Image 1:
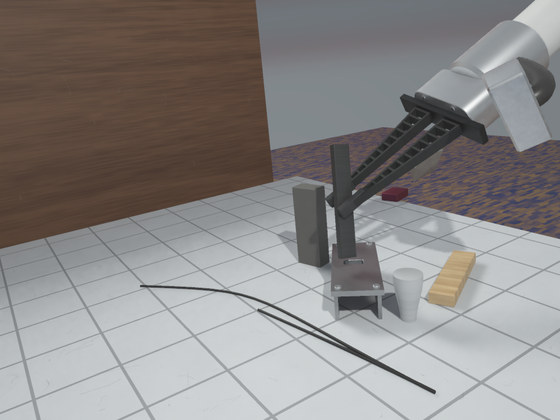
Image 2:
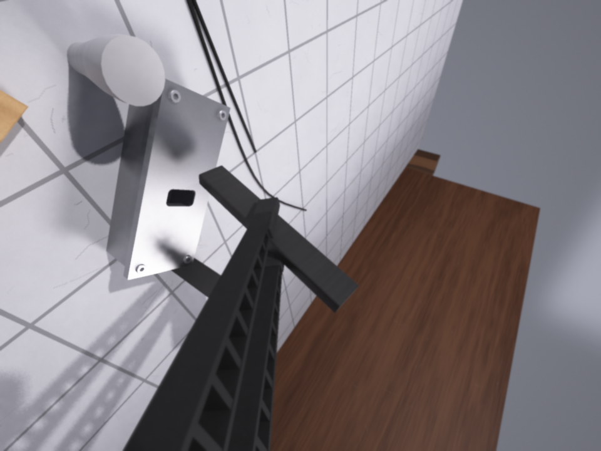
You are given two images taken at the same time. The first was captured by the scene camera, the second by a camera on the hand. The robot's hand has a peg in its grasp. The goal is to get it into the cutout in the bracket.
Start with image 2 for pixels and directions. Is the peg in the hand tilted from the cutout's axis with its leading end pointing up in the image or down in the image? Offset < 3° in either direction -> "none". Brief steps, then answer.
Leading end at [211, 174]
50 mm back along its center line: [275, 233]
If it were straight, that would be at [286, 208]
The difference has a component of 26.9 px down in the image
At about 2.16 px/mm, that's 26.9 / 2.16 = 12.5 mm
Its rear end leans asin(12.5 / 50) = 14° that way, so its leading end points up in the image
=> Up
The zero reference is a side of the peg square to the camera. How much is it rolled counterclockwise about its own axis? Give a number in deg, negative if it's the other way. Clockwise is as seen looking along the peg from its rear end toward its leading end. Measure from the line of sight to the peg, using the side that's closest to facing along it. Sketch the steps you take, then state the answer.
Across its leading end, its midline runs from [198, 179] to [222, 169]
Square to the camera, that would run from [201, 184] to [220, 164]
So it's rolled about 33° clockwise
=> -33
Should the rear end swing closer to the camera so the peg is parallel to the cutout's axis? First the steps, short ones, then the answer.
If it were straight, the peg would be seen about 45° from end-on
It's seen about 51° from end-on
Its rear end leans 51 - 45 = 6° farther from the camera, so its leading end points closer to the camera
=> Yes
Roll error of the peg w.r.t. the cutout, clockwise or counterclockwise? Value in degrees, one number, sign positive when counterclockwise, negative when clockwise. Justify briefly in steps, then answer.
Across its leading end, its midline runs from [198, 179] to [222, 169]
Matched to the cutout, that would run from [200, 173] to [221, 175]
So it's rolled about 31° counterclockwise
=> +31
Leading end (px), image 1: [347, 257]
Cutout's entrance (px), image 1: [353, 262]
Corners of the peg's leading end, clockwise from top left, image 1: [337, 258], [352, 256], [357, 256], [341, 258]
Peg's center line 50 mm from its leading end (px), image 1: [342, 197]
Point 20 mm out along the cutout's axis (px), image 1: [352, 240]
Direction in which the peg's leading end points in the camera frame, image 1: [0.07, 1.00, 0.03]
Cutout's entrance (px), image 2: [181, 198]
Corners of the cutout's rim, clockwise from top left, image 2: [169, 189], [195, 190], [192, 205], [165, 206]
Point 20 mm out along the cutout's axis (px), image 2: [206, 211]
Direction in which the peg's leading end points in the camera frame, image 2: [-0.72, -0.62, 0.33]
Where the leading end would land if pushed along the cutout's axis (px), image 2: [196, 167]
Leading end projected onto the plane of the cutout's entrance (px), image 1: [348, 270]
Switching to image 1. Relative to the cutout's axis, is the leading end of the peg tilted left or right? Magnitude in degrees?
Right, 1°
